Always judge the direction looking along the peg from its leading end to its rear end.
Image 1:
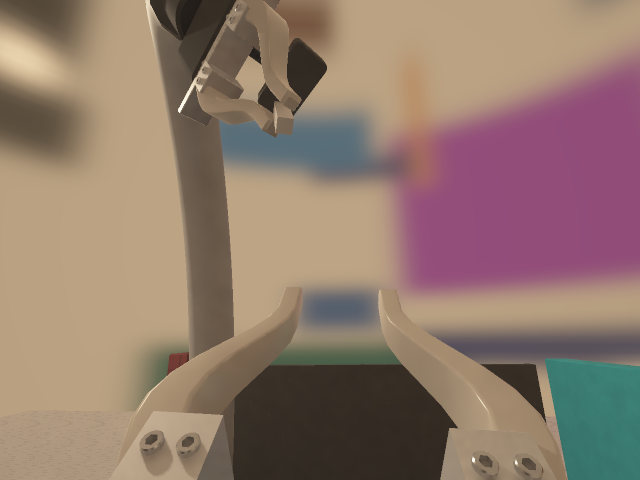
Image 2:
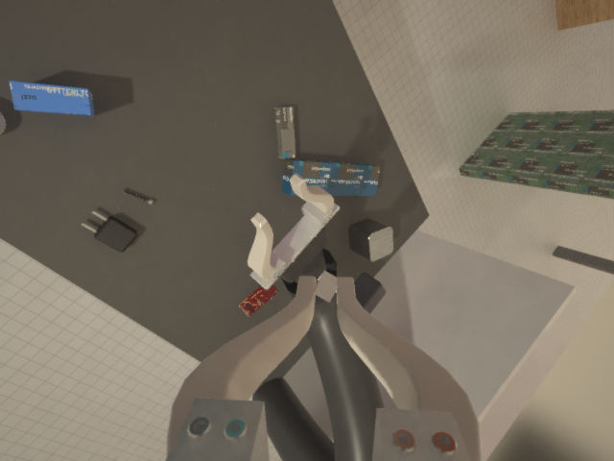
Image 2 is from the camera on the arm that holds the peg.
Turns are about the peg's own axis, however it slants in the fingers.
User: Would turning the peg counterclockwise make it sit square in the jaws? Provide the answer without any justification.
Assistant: No
